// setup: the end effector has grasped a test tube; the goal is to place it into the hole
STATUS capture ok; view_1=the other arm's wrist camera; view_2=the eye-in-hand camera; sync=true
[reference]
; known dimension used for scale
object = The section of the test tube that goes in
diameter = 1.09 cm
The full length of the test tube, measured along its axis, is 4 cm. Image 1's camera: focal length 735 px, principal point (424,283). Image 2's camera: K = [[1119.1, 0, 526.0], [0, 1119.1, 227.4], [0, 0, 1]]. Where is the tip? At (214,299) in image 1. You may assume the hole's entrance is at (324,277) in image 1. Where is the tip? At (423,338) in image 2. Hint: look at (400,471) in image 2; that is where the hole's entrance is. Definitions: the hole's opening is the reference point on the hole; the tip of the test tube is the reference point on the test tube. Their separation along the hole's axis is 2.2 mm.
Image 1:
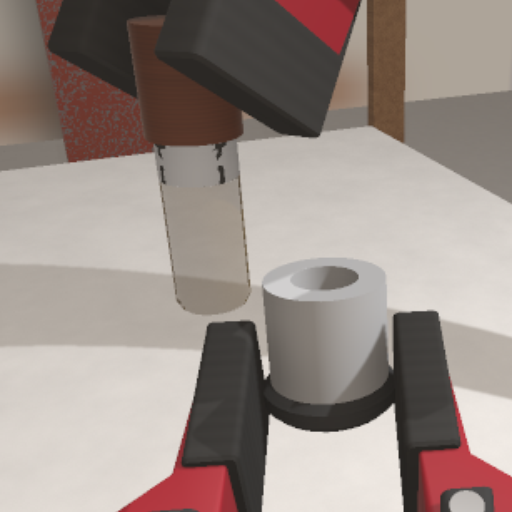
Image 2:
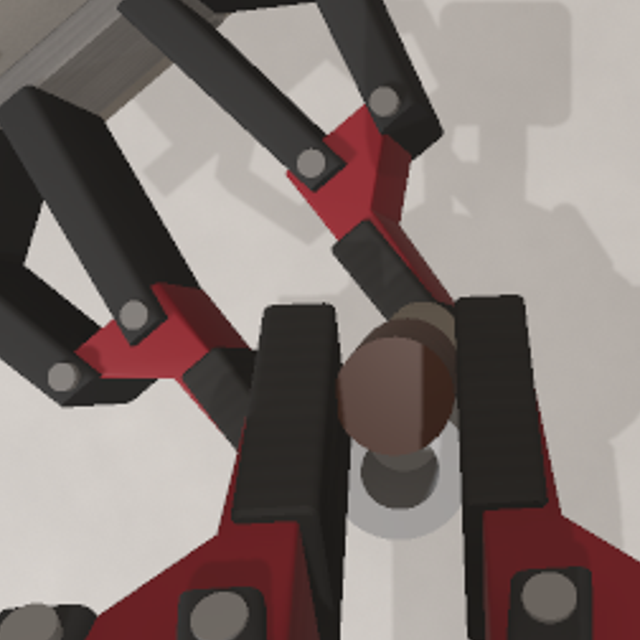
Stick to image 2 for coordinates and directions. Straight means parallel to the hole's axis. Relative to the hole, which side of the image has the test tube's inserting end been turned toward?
Right
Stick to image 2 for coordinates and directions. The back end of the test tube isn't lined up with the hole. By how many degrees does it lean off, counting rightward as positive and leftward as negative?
-4°
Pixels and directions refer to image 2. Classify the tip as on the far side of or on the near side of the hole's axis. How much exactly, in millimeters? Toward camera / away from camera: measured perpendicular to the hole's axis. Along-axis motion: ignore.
near side, 21 mm
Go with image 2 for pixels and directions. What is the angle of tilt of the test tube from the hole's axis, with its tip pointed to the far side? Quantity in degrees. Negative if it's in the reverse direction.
3
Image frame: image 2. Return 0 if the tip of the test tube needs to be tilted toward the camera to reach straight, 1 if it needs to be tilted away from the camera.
0
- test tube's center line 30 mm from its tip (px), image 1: (190,100)
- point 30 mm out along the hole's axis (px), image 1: (314,98)
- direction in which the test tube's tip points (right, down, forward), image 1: [-0.02, 0.90, 0.43]
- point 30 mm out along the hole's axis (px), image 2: (391,552)
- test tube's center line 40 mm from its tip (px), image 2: (394,396)
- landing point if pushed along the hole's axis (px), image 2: (423,335)
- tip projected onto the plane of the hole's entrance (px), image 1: (216,312)
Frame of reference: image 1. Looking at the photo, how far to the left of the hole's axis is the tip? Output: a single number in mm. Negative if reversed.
18
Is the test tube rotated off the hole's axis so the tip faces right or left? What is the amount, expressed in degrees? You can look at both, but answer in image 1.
0°
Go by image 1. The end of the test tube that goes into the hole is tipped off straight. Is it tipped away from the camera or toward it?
away
